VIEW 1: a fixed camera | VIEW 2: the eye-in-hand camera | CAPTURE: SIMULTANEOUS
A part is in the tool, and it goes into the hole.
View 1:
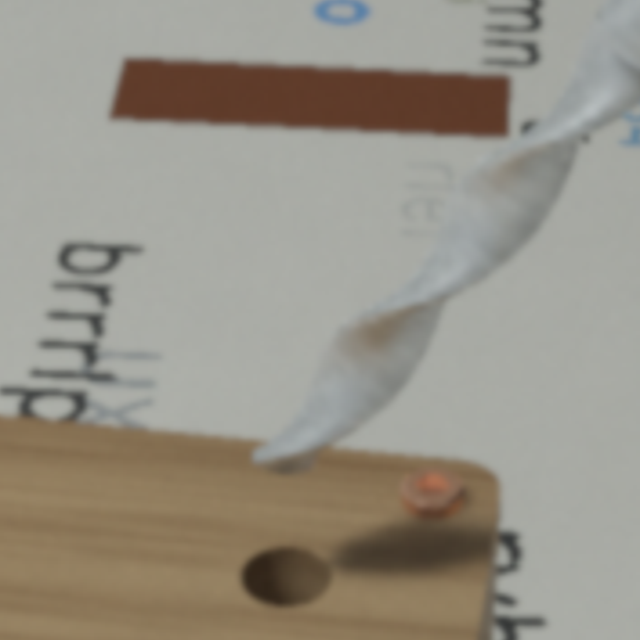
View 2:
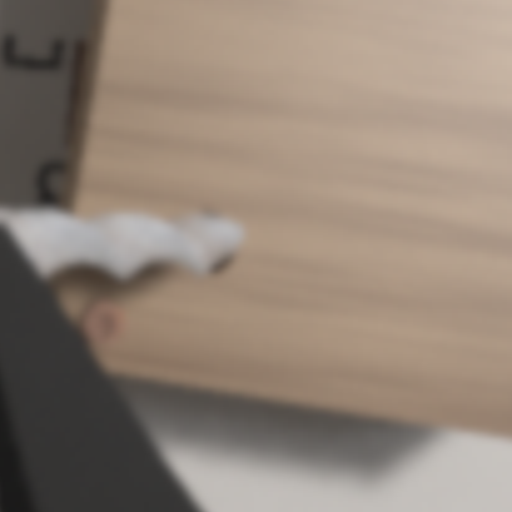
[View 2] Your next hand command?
Tilt the part's back end 33° right, pivoting on its leading end. Then push it straight in.
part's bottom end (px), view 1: [284, 459]
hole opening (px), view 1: [286, 576]
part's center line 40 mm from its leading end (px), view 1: [593, 93]
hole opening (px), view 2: [206, 243]
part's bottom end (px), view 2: [219, 245]
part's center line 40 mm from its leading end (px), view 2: [32, 246]
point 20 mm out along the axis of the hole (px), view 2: [229, 247]
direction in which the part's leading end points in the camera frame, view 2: [0.60, 0.00, 0.80]
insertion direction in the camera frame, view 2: [0.07, -0.03, 1.00]
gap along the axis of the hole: 12.1 mm
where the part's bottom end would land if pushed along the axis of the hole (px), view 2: [206, 243]
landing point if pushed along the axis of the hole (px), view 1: [285, 576]

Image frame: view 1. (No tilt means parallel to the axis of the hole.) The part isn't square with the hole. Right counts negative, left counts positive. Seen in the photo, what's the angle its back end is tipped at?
-33°

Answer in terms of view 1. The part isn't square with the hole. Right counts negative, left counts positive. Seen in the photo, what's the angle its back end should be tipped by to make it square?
33°
